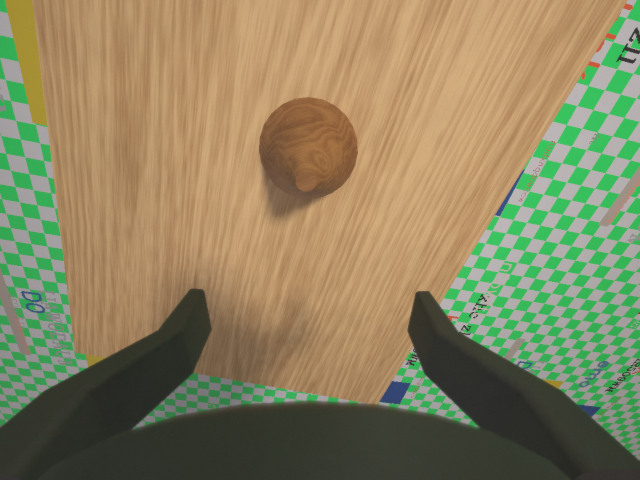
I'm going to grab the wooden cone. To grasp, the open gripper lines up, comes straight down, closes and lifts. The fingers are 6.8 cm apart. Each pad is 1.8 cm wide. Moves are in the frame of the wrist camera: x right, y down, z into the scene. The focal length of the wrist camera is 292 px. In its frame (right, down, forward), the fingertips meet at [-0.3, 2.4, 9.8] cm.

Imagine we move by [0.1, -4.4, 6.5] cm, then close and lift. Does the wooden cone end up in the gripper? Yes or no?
No

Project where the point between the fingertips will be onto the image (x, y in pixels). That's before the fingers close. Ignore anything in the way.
[316, 204]

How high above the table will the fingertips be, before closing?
7.2 cm
